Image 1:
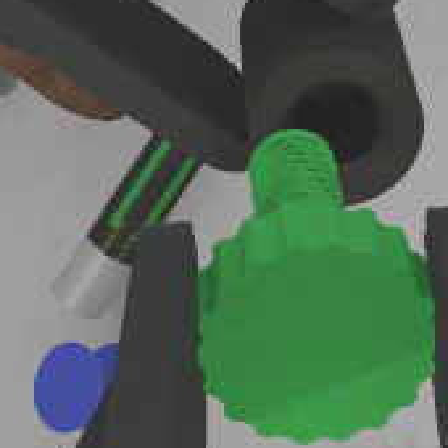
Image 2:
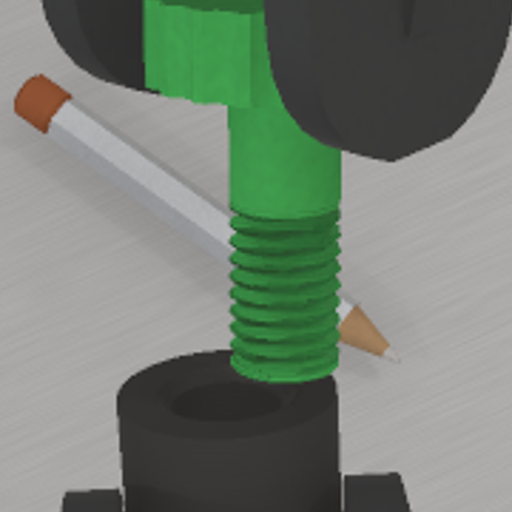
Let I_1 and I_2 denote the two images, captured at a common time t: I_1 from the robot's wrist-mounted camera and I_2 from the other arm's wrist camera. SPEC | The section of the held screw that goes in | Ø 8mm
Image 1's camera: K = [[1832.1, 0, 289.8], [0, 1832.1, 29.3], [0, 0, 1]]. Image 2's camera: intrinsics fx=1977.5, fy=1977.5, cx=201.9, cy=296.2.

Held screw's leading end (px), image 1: (292, 164)
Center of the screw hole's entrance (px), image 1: (336, 129)
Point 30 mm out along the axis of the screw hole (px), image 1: (369, 306)
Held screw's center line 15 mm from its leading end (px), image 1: (306, 260)
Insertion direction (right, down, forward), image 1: [-0.06, -0.40, 0.92]
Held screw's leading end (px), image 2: (285, 365)
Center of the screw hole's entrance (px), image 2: (226, 392)
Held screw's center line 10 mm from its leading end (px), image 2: (284, 230)
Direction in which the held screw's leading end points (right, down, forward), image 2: [0.01, 0.95, 0.30]
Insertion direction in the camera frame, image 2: [0.06, 0.93, 0.36]
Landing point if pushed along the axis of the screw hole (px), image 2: (286, 399)
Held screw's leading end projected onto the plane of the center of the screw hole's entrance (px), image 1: (290, 151)

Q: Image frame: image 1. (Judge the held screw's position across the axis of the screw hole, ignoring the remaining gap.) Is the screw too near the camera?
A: No

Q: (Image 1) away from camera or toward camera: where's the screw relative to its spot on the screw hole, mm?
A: away from camera, 1 mm

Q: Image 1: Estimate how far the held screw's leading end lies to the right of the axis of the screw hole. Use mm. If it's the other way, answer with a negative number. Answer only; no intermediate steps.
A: -4

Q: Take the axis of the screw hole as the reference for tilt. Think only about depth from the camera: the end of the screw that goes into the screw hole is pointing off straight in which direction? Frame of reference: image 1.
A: Toward the camera

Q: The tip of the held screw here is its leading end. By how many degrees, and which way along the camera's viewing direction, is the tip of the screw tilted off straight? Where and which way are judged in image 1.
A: 4° toward the camera

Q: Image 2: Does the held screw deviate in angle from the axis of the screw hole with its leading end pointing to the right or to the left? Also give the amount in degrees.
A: 3 degrees left

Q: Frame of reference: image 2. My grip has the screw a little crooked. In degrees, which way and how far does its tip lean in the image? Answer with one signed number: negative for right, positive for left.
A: 3°
